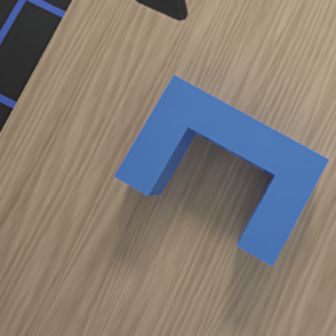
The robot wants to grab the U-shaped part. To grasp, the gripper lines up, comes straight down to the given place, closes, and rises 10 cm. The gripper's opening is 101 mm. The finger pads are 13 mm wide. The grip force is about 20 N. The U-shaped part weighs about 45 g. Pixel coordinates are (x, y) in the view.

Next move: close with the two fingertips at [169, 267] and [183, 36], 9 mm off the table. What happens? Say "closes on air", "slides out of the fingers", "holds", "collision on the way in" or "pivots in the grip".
holds
